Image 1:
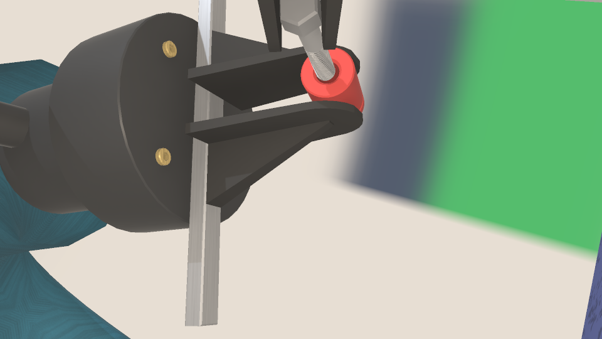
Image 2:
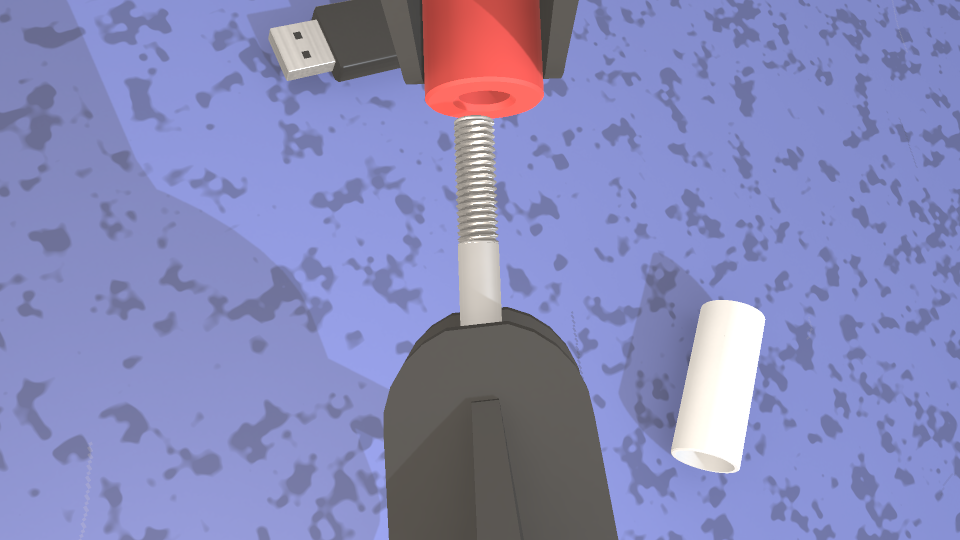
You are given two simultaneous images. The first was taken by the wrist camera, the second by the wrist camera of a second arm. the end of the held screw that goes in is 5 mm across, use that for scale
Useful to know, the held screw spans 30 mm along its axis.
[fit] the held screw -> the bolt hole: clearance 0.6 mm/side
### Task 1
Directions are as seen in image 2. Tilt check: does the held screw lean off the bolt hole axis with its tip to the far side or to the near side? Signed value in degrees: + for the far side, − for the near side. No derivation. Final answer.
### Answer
0
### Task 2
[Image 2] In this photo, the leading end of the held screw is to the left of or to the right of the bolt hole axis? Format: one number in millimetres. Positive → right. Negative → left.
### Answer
-1.4
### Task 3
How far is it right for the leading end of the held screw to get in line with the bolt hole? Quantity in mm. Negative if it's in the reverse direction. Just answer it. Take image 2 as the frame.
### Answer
1.4
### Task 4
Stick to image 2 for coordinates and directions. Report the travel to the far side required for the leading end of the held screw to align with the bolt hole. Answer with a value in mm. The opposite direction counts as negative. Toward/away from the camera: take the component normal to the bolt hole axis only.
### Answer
-0.1
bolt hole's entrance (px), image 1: (327, 71)
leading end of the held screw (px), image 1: (325, 72)
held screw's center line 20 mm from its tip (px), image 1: (308, 31)
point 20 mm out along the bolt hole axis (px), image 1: (310, 31)
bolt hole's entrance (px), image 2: (484, 101)
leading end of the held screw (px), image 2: (473, 120)
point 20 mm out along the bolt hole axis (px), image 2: (490, 266)
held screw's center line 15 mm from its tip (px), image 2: (478, 244)
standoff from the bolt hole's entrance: 2.3 mm
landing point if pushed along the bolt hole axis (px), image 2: (473, 102)
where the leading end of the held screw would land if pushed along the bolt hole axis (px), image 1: (327, 76)
